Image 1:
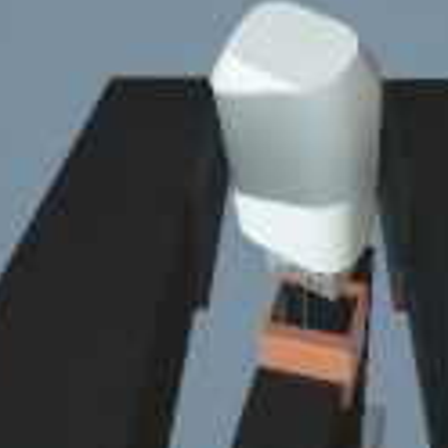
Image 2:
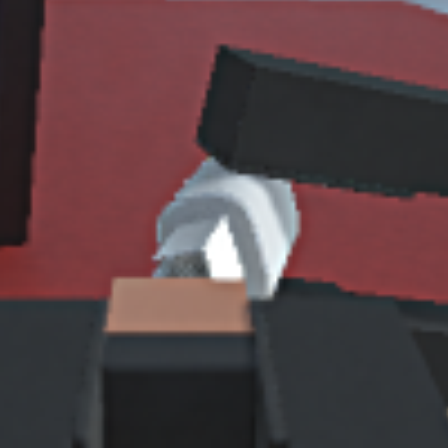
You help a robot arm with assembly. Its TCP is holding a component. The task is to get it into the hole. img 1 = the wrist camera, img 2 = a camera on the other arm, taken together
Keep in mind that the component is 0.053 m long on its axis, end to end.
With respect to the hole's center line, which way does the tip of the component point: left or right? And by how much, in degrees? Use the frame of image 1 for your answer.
2 degrees right

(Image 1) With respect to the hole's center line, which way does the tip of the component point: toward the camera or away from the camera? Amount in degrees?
12 degrees away

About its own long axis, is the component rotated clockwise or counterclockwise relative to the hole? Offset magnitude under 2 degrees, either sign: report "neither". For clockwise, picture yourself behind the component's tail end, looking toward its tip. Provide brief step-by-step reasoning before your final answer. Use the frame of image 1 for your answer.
Across its tip, its midline runs from (279,251) to (344,284)
Matched to the hole, that would run from (274,260) to (348,274)
So it's rolled about 17° clockwise
Answer: Clockwise

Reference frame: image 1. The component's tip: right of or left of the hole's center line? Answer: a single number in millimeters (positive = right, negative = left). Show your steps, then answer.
Tip at (311,267), hole at (314,309)
Gap along the axis ≈ 12.5 mm
Pushed straight in, it lands at (311,316)
Its miss has a component of 2.8 px left
Scale that way ≈ 6.17 px/mm
Offset = 2.8 / 6.17 = 0.5 mm
Answer: -0.5

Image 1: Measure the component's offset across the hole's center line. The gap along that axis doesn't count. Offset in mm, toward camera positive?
1.4 mm

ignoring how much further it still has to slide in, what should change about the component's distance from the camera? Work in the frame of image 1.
make it farther
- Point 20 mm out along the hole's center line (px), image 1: (314,228)
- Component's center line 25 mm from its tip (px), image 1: (304,181)
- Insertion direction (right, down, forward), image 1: [0.01, 0.75, 0.66]
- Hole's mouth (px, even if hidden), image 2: (179,338)
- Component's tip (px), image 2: (191,297)
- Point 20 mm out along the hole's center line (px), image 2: (179,277)
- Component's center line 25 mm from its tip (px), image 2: (226,239)
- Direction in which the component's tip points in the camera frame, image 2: [-0.21, 0.35, -0.91]
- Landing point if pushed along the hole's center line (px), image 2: (192,337)
